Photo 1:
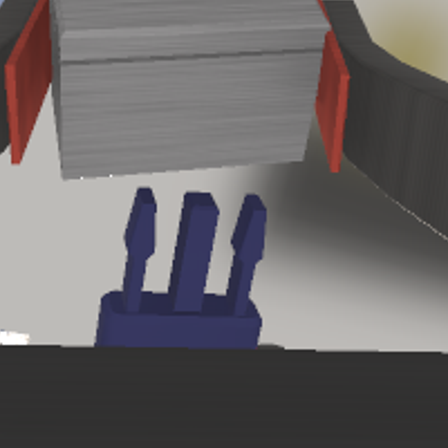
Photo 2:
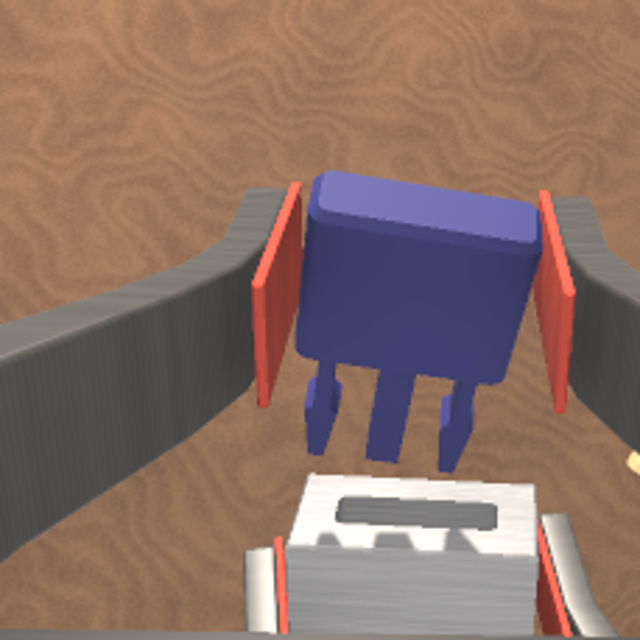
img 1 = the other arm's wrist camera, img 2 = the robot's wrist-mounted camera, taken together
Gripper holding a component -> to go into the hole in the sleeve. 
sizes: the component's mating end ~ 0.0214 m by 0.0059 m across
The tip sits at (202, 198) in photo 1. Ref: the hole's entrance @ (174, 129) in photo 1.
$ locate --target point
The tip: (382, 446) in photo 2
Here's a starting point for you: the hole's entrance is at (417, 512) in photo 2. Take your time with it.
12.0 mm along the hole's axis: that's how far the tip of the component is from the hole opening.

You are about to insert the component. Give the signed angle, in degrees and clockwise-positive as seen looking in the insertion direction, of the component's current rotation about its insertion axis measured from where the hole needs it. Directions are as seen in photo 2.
-2.6°
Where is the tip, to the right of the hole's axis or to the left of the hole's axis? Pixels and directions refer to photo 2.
left
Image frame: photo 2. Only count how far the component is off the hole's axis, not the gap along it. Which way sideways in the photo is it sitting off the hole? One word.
left
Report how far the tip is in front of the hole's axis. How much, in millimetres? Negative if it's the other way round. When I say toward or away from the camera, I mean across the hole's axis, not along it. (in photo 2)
2.4
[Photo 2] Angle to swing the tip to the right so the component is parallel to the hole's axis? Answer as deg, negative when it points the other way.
7.2
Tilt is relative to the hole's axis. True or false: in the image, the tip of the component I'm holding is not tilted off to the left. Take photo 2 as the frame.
False
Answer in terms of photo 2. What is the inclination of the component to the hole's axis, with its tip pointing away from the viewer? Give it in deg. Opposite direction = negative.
20.3
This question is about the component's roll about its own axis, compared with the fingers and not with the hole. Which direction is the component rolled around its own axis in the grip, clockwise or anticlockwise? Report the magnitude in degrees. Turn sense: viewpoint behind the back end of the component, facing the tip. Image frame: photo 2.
2.1 degrees clockwise
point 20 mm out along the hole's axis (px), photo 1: (166, 224)
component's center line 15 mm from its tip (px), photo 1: (186, 285)
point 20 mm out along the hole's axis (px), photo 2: (420, 385)
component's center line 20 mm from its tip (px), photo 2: (403, 342)
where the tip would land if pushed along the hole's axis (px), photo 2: (382, 522)
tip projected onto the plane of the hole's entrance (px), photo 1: (209, 139)
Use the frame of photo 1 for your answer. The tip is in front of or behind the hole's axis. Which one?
in front
